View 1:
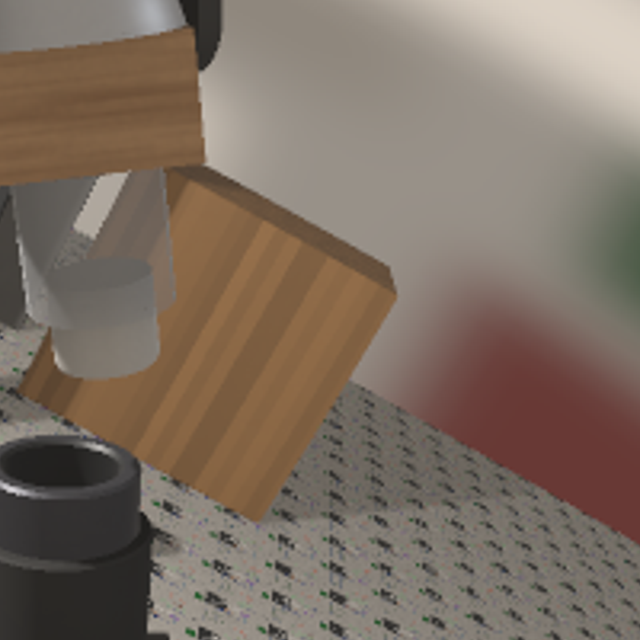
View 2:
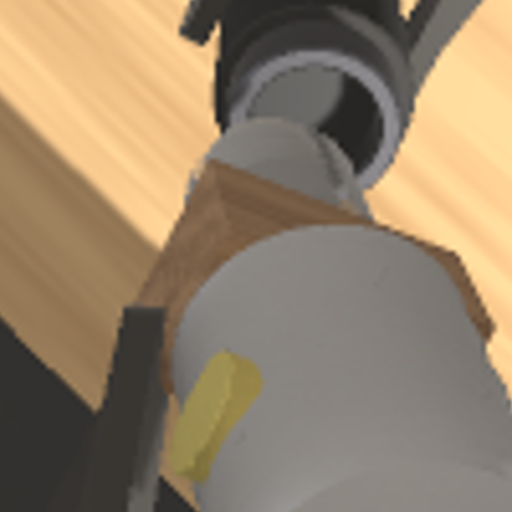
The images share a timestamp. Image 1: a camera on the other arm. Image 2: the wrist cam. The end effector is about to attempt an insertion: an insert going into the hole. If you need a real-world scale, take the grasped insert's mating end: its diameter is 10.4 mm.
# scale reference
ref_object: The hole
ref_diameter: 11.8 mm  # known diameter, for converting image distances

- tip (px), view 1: [107, 359]
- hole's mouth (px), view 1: [61, 462]
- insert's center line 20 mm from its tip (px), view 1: [85, 159]
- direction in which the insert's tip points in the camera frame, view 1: [0.12, 0.94, 0.33]
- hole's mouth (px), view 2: [314, 129]
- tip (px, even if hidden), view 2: [262, 170]
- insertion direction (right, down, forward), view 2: [-0.02, -0.23, 0.97]
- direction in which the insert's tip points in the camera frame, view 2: [-0.17, -0.23, 0.96]
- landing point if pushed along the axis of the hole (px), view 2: [264, 121]
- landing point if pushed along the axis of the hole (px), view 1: [104, 458]
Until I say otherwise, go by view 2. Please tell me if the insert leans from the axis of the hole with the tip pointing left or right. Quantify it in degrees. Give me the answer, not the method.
9 deg left
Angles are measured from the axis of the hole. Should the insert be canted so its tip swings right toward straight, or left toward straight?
Right
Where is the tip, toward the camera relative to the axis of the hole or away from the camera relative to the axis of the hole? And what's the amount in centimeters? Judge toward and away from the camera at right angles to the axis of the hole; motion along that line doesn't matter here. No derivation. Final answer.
0.06 cm toward
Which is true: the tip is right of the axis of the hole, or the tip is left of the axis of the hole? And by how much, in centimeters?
0.45 cm left
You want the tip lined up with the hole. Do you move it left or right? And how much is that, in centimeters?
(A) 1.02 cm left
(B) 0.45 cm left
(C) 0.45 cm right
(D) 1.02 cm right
C
